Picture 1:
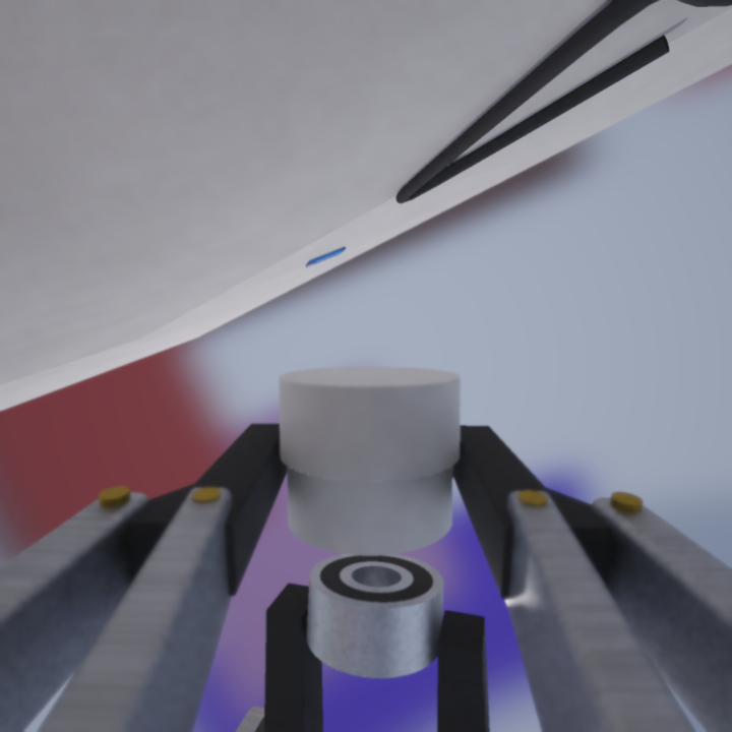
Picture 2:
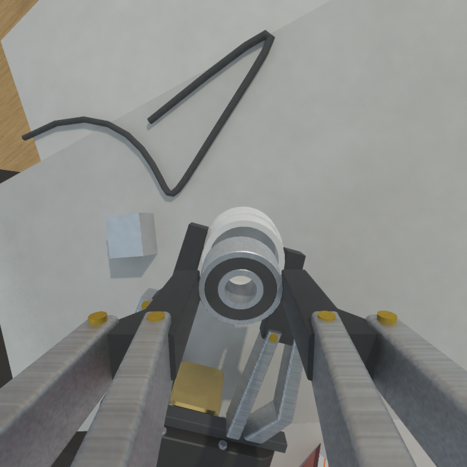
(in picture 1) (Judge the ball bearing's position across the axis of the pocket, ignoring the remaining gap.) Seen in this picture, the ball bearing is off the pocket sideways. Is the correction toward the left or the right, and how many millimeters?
Toward the left, 1.6 mm
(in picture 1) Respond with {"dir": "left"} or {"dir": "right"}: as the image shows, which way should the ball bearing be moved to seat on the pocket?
{"dir": "left"}
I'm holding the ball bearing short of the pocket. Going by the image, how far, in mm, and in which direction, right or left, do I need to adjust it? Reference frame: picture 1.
1.6 mm, left
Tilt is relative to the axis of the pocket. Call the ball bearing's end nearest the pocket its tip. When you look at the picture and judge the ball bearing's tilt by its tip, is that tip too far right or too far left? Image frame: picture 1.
The tip is too far right.
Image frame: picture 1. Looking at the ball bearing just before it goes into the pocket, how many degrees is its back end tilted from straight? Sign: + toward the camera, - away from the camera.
+7°
